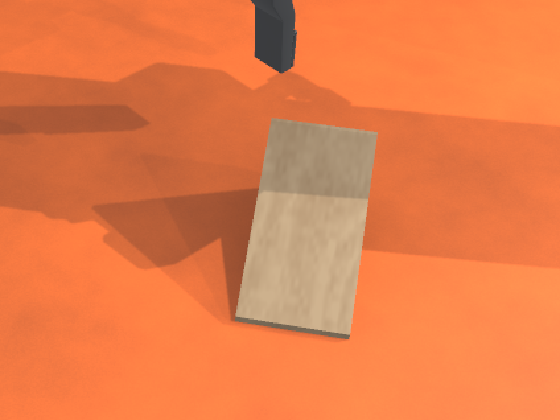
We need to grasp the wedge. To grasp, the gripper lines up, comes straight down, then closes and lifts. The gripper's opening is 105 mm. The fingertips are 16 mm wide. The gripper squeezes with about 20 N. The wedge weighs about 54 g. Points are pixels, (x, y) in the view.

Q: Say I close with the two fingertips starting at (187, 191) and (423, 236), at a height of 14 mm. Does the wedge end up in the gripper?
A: Yes.
